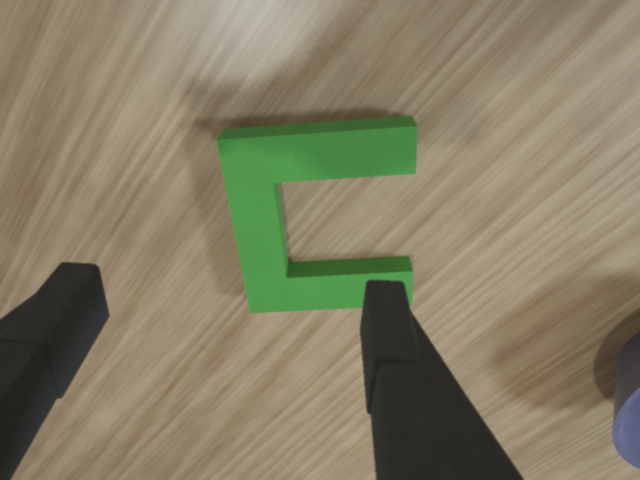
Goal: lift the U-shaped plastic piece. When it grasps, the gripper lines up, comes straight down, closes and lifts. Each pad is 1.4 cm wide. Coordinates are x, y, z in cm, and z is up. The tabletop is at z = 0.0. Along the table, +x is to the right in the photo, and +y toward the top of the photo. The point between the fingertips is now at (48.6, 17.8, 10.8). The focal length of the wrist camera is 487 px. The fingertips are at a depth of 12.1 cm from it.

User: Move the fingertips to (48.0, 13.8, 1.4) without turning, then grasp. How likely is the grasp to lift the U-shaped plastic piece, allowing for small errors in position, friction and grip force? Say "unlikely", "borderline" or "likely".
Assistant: borderline

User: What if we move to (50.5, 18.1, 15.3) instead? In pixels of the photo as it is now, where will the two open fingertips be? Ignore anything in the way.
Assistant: (109, 445) and (491, 464)

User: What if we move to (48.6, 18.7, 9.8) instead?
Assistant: (111, 239) and (361, 254)

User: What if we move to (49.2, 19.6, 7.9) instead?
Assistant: (153, 177) and (382, 191)

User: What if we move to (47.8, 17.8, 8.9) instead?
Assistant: (102, 251) and (330, 264)

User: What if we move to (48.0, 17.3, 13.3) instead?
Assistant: (37, 383) and (342, 399)
